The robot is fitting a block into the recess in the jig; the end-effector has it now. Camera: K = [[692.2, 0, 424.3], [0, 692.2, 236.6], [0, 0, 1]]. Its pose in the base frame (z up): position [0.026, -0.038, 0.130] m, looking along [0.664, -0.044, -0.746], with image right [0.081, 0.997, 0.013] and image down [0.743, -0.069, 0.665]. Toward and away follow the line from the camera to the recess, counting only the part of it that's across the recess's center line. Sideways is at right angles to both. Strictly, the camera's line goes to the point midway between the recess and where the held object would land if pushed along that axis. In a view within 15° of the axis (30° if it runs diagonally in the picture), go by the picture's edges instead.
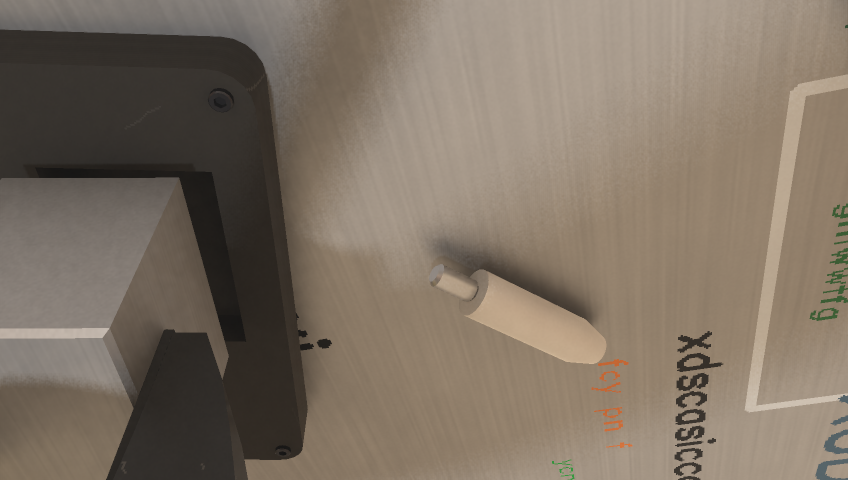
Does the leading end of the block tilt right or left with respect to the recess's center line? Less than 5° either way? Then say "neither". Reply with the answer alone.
neither
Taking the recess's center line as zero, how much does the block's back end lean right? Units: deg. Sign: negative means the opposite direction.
-1
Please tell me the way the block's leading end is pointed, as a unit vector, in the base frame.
[0.03, 0.01, -1.00]
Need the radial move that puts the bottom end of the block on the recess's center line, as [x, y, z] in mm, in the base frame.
[4.1, 1.4, 0.0]
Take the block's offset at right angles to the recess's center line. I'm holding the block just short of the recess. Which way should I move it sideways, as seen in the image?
Right.
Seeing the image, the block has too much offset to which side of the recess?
The left
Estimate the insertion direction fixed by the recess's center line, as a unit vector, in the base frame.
[0.00, 0.00, -1.00]
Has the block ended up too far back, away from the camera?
No
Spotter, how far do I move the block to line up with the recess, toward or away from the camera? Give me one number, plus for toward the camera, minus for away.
-2.6 mm
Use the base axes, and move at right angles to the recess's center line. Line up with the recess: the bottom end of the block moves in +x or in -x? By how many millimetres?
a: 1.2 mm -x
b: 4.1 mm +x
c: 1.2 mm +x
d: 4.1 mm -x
b
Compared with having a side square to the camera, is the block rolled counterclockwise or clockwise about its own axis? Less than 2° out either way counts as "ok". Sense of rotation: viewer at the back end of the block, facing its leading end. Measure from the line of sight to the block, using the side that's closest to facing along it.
counterclockwise
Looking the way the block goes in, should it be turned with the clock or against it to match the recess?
With it
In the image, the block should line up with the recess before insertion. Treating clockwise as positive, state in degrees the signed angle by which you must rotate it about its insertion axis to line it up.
+2°
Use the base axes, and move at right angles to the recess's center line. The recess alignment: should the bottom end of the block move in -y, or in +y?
+y
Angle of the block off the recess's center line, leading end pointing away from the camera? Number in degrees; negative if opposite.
1
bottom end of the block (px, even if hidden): [129, 273]
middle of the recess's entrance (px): [153, 264]
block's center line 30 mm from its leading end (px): [70, 399]
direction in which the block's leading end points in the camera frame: [0.00, -0.64, 0.77]
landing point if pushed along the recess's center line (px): [139, 250]
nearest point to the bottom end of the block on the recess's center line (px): [143, 287]
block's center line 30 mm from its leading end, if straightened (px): [73, 402]
